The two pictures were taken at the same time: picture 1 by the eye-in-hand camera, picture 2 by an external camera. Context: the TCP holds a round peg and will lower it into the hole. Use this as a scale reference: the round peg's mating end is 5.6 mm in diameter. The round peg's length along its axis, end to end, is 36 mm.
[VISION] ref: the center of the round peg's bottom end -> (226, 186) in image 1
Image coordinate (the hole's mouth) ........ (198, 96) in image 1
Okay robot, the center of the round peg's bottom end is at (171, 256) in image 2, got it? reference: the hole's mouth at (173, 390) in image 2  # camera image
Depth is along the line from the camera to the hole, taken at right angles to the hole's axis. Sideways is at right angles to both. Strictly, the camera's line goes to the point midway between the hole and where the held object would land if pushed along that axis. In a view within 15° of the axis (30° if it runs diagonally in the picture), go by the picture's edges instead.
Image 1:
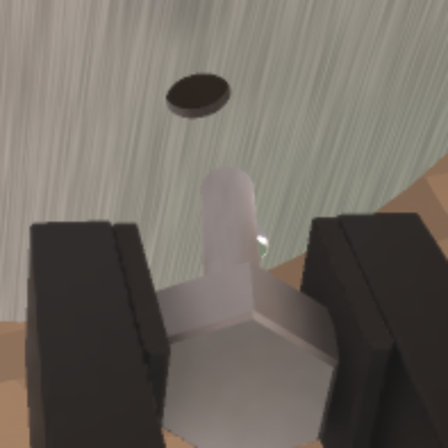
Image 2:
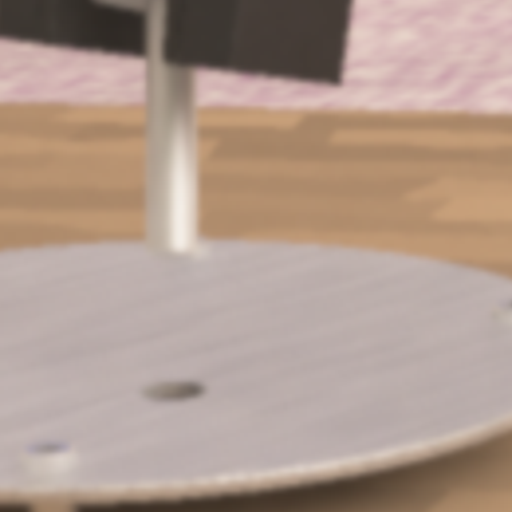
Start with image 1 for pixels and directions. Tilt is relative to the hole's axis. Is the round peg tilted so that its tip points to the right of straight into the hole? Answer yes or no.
yes
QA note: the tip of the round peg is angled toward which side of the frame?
Right
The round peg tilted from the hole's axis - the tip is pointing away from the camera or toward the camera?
away
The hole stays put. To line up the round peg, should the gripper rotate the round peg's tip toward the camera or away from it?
Rotate the tip 18° toward the camera.
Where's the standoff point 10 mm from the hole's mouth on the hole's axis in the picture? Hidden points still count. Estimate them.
(213, 158)
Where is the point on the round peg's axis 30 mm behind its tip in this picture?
(237, 355)
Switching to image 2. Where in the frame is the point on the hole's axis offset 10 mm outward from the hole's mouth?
(167, 301)
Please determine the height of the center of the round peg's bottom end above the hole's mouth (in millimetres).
14.9 mm
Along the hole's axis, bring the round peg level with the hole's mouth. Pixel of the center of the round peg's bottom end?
(181, 390)
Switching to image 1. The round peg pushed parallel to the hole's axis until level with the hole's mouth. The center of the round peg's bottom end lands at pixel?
(203, 92)
